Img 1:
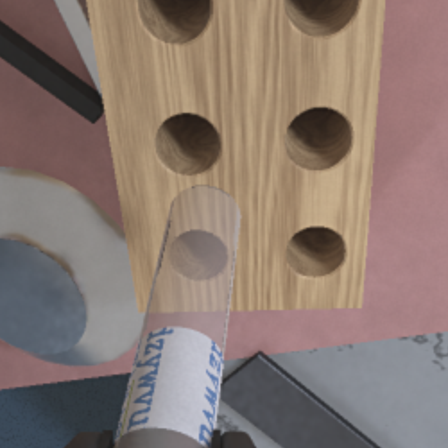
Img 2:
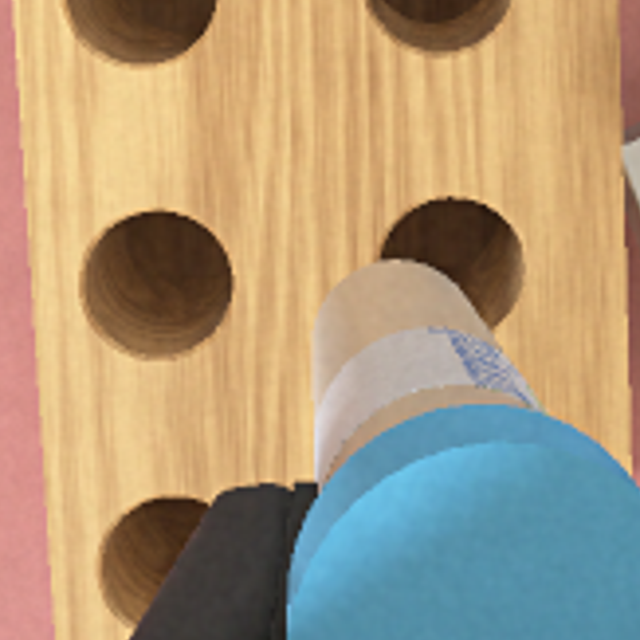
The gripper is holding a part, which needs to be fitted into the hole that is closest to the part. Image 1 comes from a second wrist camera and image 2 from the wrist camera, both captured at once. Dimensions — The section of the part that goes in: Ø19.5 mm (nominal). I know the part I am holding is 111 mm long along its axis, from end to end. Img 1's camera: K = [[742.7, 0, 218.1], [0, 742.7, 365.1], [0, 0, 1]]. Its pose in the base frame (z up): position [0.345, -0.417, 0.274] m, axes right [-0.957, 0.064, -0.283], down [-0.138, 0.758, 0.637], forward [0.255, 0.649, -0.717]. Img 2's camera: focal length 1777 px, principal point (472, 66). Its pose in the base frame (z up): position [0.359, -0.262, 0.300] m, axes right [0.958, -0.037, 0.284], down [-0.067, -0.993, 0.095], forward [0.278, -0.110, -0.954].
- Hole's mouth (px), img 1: (187, 146)
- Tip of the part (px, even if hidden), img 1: (205, 213)
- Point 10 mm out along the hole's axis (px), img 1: (184, 160)
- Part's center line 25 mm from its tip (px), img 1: (194, 272)
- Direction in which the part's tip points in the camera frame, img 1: [0.09, -0.73, 0.68]
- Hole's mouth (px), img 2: (452, 270)
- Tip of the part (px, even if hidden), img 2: (395, 342)
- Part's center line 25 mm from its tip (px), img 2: (407, 380)
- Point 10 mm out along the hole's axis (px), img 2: (455, 287)
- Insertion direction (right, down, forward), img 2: [-0.05, -0.11, 0.99]
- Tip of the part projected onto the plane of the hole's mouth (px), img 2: (393, 264)
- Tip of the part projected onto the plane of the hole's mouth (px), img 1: (213, 148)

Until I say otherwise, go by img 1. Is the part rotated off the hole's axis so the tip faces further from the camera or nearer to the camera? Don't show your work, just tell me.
Nearer

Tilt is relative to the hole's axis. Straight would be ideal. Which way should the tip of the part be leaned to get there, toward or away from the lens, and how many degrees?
Away from the lens, 6.6°

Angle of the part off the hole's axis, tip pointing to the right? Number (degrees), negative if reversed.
1.5

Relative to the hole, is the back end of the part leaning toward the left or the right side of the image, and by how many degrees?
Toward the left side, 1.5 degrees

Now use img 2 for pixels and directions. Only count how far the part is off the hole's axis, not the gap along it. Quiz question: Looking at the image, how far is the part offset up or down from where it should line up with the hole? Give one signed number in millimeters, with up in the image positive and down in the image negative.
+1 mm

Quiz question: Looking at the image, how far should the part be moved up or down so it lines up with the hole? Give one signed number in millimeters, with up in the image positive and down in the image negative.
-1 mm
